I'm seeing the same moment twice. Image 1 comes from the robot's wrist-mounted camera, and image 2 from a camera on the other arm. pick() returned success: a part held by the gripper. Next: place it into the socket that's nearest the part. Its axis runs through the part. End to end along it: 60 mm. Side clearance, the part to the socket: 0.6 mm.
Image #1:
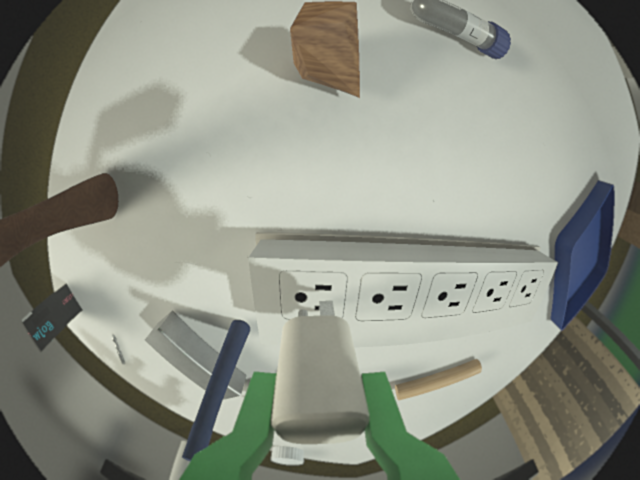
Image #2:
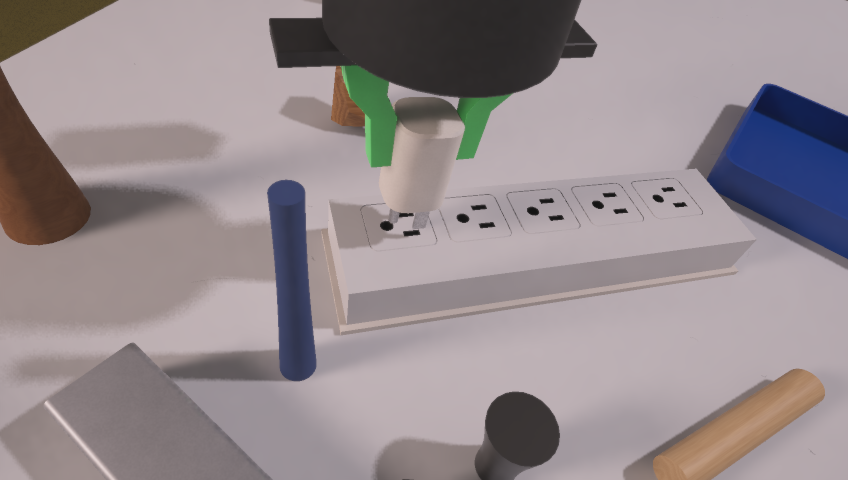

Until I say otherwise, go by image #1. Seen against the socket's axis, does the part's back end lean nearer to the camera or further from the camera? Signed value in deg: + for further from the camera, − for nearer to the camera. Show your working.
If it were straight, the part would be seen about 39° from end-on
It's seen about 39° from end-on
Its back end leans 39 - 39 = 0°
=> 0

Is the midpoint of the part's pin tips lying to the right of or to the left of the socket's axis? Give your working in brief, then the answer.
Tip at (315, 312), socket at (312, 297)
Gap along the axis ≈ 7.2 mm
Pushed straight in, it lands at (315, 303)
Its miss has a component of 2.8 px to the right
Scale that way ≈ 1.97 px/mm
Offset = 2.8 / 1.97 = 1.4 mm
=> Right

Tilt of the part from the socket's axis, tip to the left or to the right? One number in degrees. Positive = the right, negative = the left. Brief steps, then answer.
Tip at (315, 312)
50 mm back along its center line: (319, 405)
If it were straight, that would be at (312, 405)
The difference has a component of 6.8 px to the right
At about 3.13 px/mm, that's 6.8 / 3.13 = 2.2 mm
Its back end leans asin(2.2 / 50) = 3° that way, so its tip points to the left
=> -3

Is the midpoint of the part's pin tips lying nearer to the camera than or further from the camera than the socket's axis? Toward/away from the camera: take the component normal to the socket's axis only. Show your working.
Image #1: tip at (315, 312), socket at (312, 297)
Image #2: tip at (404, 219), socket at (398, 224)
Let g be the gap along the axis, d the offset away from image #1's camera, and s the offset to the right in image #1
s ≈ 1.4 mm
In image #1 it looks 6.9 mm out along the axis: 0.58 g + 0.82 d - 0.01 s = 6.9
In image #2 it looks 2.9 mm out along the axis: 0.68 g - 0.69 d + 0.24 s = 2.9
Solving: g = 7.2 mm, d = 3.4 mm
=> Further
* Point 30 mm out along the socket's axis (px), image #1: (310, 340)
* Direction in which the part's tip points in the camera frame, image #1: [-0.04, -0.38, 0.92]
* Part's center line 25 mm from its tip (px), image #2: (413, 180)
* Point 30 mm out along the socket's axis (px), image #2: (405, 179)
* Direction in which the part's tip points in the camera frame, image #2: [-0.18, 0.66, 0.73]
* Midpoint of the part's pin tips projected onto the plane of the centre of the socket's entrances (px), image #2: (402, 229)
